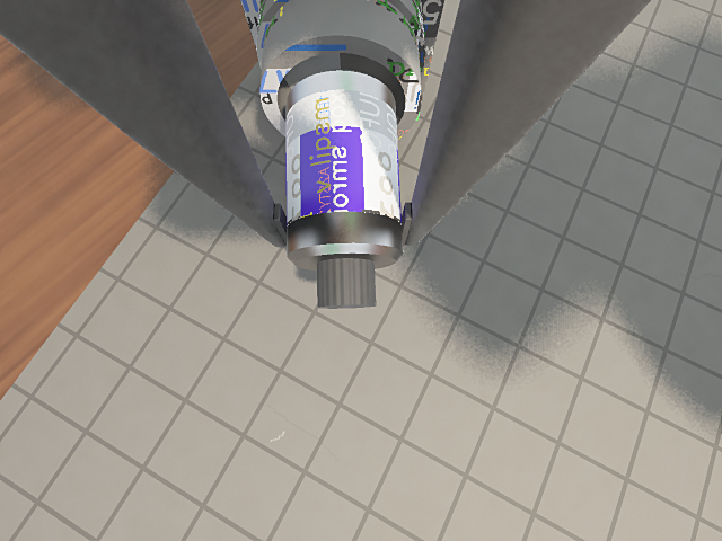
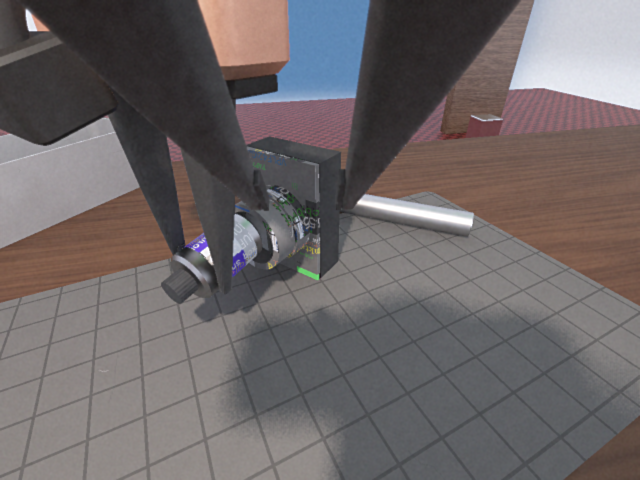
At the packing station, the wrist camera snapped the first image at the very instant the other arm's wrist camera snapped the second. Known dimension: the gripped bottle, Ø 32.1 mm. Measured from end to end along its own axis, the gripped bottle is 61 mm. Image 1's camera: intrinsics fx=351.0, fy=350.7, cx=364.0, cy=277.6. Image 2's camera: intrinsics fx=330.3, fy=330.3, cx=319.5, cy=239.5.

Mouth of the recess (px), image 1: (342, 108)
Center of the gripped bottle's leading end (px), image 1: (341, 103)
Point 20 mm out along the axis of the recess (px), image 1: (342, 163)
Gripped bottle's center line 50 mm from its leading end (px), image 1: (345, 268)
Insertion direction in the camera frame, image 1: [-0.01, -0.97, 0.26]
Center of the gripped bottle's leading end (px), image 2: (245, 232)
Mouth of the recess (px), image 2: (251, 238)
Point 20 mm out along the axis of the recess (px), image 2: (229, 252)
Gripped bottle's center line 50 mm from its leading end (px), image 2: (186, 281)
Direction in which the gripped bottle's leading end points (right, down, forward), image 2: [0.54, -0.57, 0.62]
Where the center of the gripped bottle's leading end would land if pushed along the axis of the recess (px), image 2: (249, 230)
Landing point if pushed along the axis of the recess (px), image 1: (341, 92)
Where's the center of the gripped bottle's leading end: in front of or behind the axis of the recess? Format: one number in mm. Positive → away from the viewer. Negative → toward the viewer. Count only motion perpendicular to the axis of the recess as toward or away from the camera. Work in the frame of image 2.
-4.3
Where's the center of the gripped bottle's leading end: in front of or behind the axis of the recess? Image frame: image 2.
In front
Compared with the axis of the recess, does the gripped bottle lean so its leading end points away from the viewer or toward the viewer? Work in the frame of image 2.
Toward
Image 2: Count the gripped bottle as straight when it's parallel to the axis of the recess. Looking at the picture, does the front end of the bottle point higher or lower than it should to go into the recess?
higher
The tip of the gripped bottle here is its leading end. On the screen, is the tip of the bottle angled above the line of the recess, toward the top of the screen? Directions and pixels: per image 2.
Yes
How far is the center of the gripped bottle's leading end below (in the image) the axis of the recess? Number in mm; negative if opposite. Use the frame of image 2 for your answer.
-5.0
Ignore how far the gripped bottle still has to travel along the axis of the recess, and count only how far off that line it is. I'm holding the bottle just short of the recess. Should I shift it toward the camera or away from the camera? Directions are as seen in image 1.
I should shift it away from the camera.
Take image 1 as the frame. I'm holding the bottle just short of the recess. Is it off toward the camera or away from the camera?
It's off toward the camera.
